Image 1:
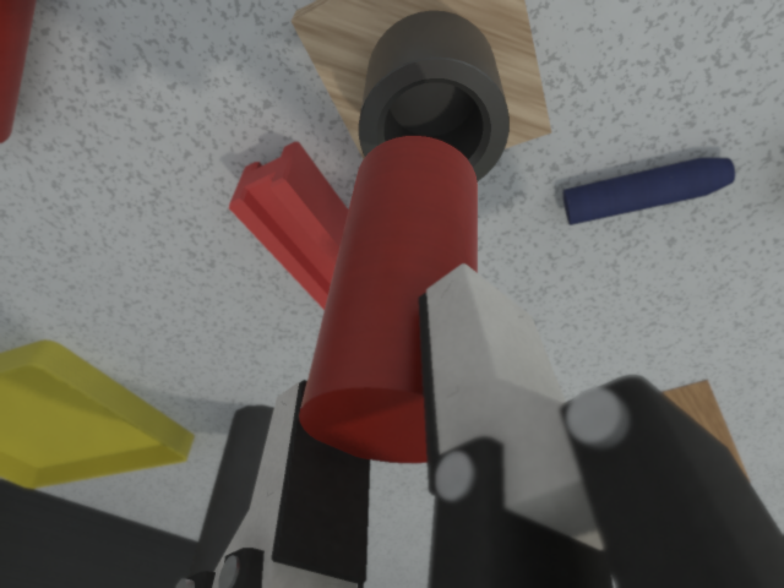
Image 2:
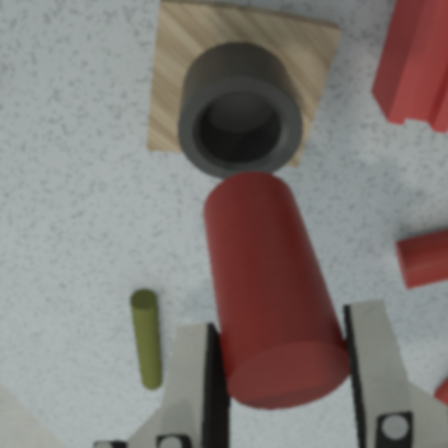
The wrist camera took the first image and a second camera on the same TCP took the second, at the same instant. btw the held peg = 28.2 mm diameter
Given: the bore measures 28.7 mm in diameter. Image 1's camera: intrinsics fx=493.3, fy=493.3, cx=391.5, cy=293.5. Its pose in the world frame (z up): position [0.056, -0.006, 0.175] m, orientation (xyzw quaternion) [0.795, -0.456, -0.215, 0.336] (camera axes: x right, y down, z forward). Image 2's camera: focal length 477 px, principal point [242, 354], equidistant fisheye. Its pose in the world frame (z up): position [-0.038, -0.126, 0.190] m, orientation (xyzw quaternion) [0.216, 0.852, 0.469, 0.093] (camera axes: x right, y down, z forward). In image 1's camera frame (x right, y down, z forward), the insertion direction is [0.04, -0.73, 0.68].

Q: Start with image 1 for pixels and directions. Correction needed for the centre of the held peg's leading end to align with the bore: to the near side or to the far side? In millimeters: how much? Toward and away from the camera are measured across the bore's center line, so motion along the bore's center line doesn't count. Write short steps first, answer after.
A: Image 1: tip at [416, 188], bore at [433, 135]
Image 2: tip at [249, 210], bore at [240, 133]
Let g be the gap along the axis, d the offset away from image 1's camera, and s the offset to the right in image 1
s ≈ -4.7 mm
In image 1 it looks 11.6 mm out along the axis: 0.49 g + 0.87 d + 0.03 s = 11.6
In image 2 it looks 23.4 mm out along the axis: 0.51 g - 0.72 d - 0.47 s = 23.4
Solving: g = 33.8 mm, d = -5.5 mm
Answer: Far side, 5.5 mm
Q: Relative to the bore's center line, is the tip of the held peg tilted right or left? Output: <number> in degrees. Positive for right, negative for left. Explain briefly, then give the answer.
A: Tip at [416, 188]
50 mm back along its center line: [393, 378]
If it were straight, that would be at [415, 367]
The difference has a component of 23.0 px left
At about 5.98 px/mm, that's 23.0 / 5.98 = 3.8 mm
Its rear end leans asin(3.8 / 50) = 4° that way, so its tip points right
Answer: +4
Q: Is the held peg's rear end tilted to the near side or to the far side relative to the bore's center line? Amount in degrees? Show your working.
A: If it were straight, the held peg would be seen about 35° from end-on
It's seen about 39° from end-on
Its rear end leans 39 - 35 = 4° to the far side, so its tip points to the near side
Answer: Far side, 4°
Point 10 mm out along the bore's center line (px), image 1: [434, 153]
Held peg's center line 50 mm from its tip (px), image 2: [282, 345]
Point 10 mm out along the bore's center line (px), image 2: [241, 148]
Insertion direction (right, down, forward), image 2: [-0.04, -0.84, 0.54]
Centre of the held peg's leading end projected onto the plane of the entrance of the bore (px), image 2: [244, 150]
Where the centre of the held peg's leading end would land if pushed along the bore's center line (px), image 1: [416, 117]
